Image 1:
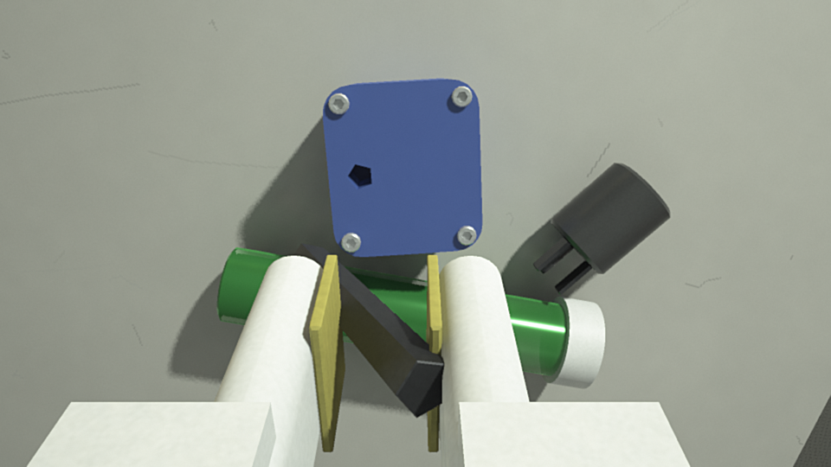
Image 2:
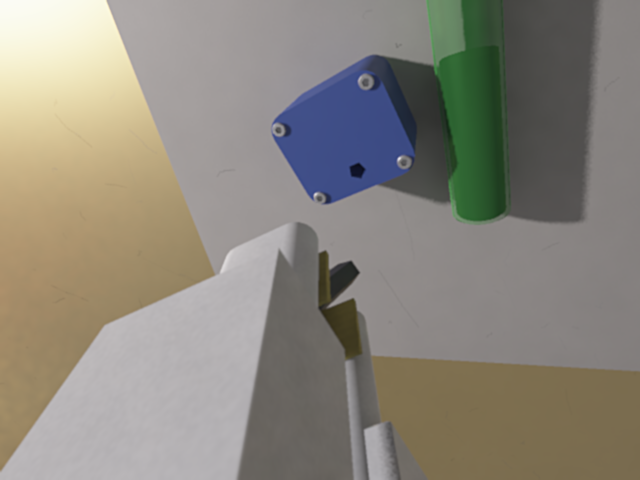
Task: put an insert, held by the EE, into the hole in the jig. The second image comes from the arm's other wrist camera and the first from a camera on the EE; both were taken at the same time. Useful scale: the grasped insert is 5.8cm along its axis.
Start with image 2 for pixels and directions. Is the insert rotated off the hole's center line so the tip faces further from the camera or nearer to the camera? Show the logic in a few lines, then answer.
Tip at (348, 271)
10 mm back along its center line: (337, 280)
If it were straight, that would be at (342, 291)
The difference has a component of 7.4 px nearer to the camera
At about 2.5 px/mm, that's 7.4 / 2.5 = 3.0 mm
Its back end leans asin(3.0 / 10) = 17° that way, so its tip points further from the camera
=> further
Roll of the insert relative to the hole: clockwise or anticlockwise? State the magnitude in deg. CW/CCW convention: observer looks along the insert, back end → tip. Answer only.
3° clockwise
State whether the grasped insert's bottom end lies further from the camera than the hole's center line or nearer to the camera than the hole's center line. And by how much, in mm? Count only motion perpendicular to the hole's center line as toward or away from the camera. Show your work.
Tip at (348, 271), hole at (357, 170)
Gap along the axis ≈ 71.1 mm
Pushed straight in, it lands at (373, 178)
Its miss has a component of 2.8 px further from the camera
Scale that way ≈ 1.97 px/mm
Offset = 2.8 / 1.97 = 1.4 mm
=> 1.4 mm further
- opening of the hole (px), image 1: (360, 176)
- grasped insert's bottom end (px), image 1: (307, 260)
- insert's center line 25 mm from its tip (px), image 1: (345, 300)
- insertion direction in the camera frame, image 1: [-0.03, -0.26, 0.97]
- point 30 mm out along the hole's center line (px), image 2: (346, 200)
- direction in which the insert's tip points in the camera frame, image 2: [0.39, -0.19, 0.90]
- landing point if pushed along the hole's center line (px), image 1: (340, 193)
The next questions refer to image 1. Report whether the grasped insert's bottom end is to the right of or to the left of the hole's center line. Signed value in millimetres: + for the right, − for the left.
-6.5
